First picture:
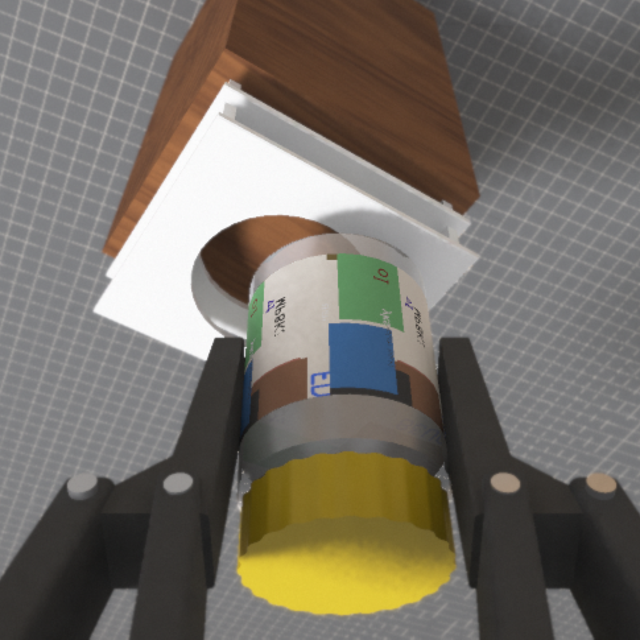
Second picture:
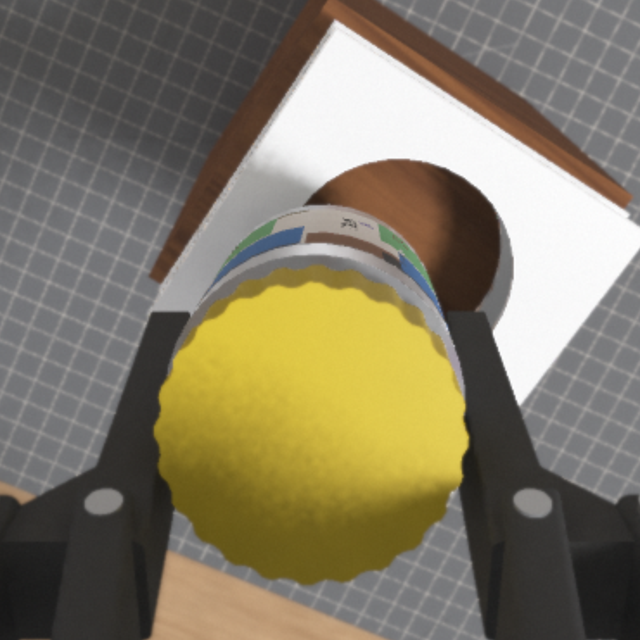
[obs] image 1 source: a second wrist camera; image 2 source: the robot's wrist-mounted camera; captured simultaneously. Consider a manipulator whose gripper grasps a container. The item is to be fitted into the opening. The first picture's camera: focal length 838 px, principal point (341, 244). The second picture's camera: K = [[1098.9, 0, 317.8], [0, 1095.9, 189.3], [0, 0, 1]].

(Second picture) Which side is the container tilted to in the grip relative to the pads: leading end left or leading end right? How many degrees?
2° right
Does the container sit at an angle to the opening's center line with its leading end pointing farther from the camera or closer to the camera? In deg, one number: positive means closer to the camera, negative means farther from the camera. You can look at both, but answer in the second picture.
-7
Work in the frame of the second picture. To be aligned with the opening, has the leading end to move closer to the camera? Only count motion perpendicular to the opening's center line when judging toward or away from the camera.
yes
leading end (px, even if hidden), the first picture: (337, 290)
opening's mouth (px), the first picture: (280, 288)
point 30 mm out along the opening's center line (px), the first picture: (273, 376)
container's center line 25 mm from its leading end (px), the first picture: (340, 375)
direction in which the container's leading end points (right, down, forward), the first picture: [-0.03, -0.69, 0.72]
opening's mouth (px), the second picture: (397, 272)
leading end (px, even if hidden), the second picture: (323, 312)
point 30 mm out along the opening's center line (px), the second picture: (408, 329)
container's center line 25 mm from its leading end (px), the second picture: (320, 347)
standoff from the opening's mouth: 7 mm
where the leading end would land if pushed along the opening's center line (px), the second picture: (324, 299)
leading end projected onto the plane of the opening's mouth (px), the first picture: (337, 270)
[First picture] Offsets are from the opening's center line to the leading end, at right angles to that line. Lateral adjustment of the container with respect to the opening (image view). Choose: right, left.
Left
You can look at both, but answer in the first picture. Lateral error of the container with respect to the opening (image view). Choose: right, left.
Right
